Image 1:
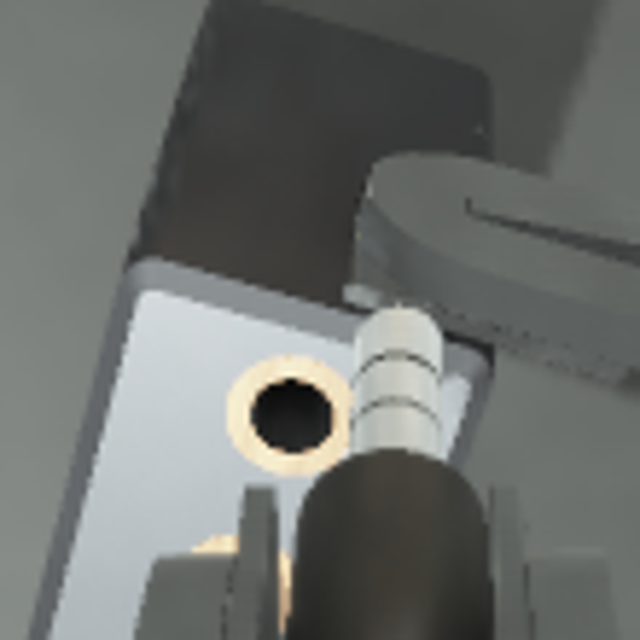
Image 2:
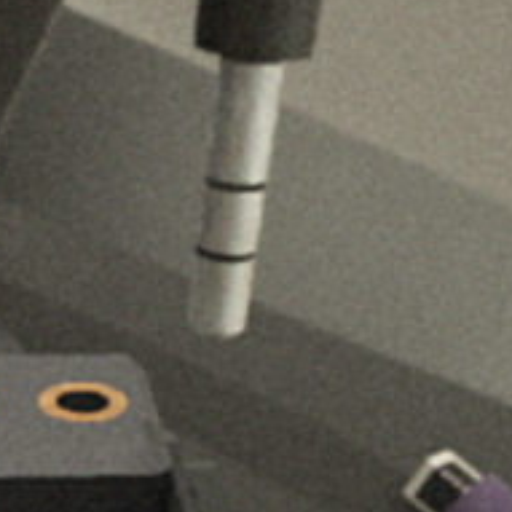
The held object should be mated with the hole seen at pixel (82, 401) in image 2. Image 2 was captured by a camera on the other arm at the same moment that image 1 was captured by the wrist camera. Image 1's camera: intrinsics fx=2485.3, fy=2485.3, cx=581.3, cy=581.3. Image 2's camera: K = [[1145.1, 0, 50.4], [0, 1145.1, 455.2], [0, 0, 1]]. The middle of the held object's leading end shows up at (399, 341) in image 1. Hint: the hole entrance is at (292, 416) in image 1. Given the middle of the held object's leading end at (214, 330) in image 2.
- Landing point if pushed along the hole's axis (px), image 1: (404, 279)

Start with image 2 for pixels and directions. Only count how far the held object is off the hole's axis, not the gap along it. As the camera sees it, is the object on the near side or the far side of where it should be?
the near side

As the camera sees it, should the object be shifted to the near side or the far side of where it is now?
the far side
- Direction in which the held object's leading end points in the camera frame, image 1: [-0.05, -0.48, 0.87]
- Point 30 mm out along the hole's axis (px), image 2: (90, 149)
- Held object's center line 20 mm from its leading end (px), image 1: (394, 463)
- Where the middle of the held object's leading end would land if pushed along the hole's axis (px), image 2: (206, 419)
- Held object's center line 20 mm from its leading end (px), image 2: (238, 151)

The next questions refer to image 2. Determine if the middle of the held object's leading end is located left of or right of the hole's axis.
Right

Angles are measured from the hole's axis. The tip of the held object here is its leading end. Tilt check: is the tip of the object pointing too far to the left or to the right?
left

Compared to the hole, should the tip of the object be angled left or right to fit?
Right.

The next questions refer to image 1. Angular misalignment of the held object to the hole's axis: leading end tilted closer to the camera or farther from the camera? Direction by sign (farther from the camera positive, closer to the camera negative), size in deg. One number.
+2

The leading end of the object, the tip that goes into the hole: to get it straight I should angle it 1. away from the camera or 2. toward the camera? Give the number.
2
